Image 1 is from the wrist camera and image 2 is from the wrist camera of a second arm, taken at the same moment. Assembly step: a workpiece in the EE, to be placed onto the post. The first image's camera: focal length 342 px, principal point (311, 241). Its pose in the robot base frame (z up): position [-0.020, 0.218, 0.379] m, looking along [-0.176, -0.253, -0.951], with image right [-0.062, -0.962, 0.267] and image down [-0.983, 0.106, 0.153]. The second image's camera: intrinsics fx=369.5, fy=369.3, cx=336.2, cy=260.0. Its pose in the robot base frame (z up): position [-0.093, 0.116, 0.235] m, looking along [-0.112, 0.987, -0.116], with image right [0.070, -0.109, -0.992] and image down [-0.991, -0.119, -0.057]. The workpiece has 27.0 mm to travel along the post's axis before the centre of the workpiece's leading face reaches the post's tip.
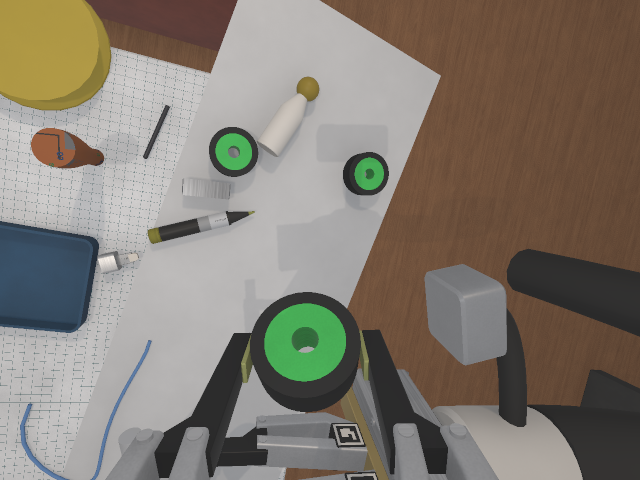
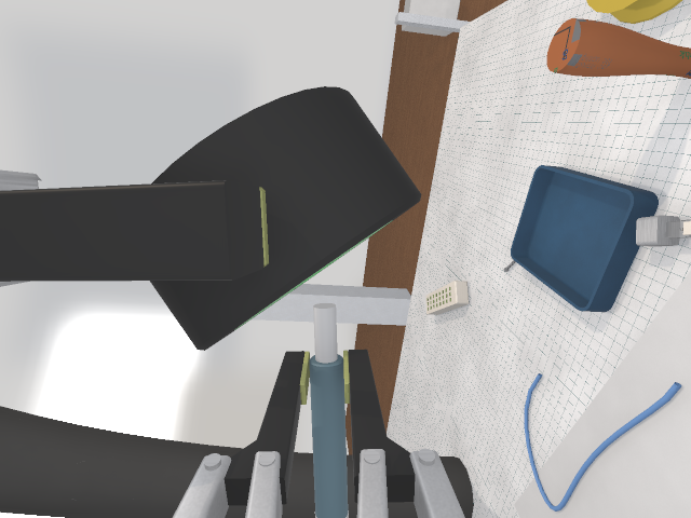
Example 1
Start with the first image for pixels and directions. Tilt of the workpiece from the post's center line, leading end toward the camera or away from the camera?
away
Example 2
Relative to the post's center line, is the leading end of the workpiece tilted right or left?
right
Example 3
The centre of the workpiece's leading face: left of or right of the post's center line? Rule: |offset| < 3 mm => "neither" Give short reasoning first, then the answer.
Leading end at (307, 358), post at (130, 435)
Gap along the axis ≈ 27.0 mm
Pushed straight on, it lands at (309, 405)
Its miss has a component of 183.6 px right
Scale that way ≈ 2.2 px/mm
Offset = 183.6 / 2.2 = 83.5 mm
Answer: right
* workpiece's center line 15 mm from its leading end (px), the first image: (305, 345)
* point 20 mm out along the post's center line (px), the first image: (122, 399)
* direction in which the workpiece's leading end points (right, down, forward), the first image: [0.04, 0.65, 0.76]
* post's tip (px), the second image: (324, 305)
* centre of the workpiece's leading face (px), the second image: (315, 274)
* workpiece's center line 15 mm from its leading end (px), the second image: (269, 208)
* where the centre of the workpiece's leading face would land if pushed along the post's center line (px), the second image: (320, 409)
